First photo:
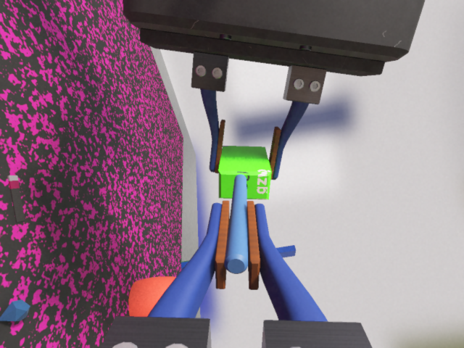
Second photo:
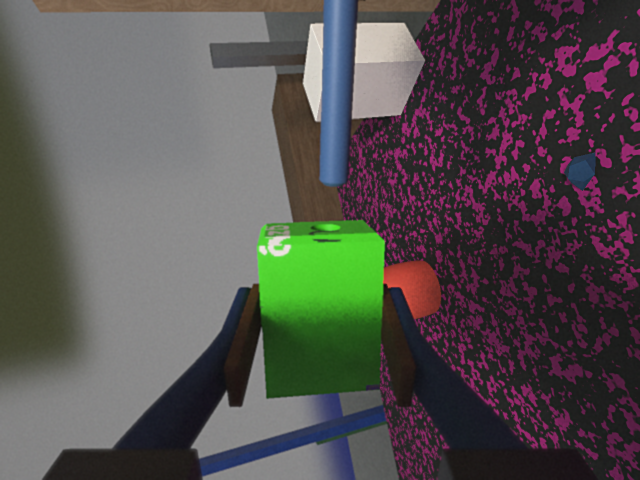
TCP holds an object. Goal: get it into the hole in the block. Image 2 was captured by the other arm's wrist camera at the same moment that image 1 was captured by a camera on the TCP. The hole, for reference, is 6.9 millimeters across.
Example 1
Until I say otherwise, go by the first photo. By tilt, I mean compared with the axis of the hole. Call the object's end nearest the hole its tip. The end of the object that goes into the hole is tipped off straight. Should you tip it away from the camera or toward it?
toward
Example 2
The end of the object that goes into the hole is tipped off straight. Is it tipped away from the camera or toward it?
away
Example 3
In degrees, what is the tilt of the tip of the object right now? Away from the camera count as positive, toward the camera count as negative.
+8°
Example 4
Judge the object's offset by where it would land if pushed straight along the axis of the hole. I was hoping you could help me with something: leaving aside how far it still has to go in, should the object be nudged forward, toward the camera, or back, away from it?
back
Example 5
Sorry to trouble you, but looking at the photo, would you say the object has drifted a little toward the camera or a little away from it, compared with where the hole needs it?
toward
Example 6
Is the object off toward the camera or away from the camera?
toward the camera
